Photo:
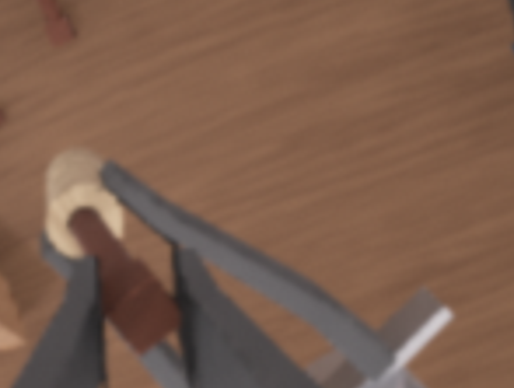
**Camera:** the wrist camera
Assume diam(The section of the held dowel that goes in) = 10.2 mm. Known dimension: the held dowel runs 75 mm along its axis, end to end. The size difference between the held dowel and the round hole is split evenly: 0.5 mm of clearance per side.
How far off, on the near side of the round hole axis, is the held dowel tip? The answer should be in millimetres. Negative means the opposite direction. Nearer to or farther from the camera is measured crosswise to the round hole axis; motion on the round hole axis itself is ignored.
1.4
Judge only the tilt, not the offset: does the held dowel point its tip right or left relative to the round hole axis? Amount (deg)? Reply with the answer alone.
8° left
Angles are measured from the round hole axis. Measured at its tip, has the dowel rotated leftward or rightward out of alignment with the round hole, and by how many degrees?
Leftward, 8°
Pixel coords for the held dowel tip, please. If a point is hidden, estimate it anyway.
(85, 223)
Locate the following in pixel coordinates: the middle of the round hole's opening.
(85, 223)
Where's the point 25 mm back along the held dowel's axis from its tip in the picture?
(101, 248)
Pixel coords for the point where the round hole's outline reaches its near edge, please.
(82, 206)
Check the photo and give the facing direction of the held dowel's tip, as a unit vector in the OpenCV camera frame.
[-0.20, -0.39, 0.90]
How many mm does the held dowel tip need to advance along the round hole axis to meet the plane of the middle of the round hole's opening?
Can't tell exactly at this size: probably 0 to 26 mm. A closer look would help.
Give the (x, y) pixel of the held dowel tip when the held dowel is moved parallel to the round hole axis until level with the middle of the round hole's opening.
(84, 219)
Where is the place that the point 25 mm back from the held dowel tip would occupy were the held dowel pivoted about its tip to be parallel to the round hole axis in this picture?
(89, 250)
